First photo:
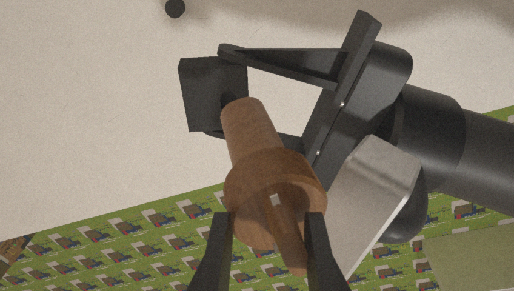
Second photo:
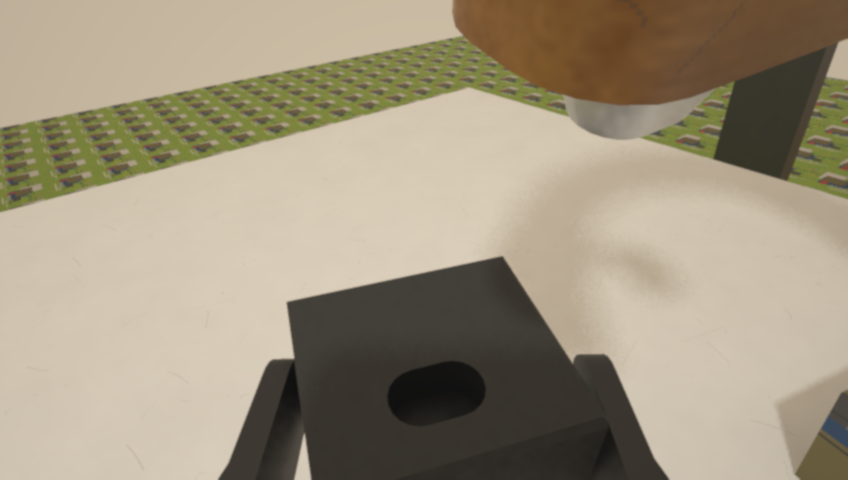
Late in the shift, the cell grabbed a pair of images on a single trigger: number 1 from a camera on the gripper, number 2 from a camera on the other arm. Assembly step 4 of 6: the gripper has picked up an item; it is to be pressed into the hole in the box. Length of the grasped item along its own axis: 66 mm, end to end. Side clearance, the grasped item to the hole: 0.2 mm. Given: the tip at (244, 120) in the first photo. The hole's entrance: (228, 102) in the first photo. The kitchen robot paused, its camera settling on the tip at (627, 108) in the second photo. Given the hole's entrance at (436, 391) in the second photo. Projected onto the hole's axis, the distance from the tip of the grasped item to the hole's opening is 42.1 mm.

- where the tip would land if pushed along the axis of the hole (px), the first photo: (239, 79)
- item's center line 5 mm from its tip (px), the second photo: (649, 47)
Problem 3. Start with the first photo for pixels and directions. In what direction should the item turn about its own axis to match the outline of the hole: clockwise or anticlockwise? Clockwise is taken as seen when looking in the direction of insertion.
clockwise
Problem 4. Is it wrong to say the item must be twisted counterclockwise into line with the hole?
Yes
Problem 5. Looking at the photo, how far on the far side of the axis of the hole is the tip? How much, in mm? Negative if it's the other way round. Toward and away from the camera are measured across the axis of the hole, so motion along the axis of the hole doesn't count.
-13.0
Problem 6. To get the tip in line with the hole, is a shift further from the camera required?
yes
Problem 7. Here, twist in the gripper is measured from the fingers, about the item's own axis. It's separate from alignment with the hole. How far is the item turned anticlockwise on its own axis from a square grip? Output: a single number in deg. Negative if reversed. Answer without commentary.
14
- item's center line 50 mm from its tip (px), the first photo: (277, 208)
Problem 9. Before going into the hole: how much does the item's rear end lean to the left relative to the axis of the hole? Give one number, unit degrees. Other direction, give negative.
-7
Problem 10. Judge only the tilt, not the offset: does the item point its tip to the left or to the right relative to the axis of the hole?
left
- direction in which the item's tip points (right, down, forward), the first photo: [-0.22, -0.58, 0.79]
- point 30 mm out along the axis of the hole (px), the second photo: (440, 212)
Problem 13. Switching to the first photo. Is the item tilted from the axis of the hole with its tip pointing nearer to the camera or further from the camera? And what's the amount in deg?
0°
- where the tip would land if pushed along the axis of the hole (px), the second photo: (547, 409)
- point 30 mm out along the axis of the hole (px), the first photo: (229, 132)
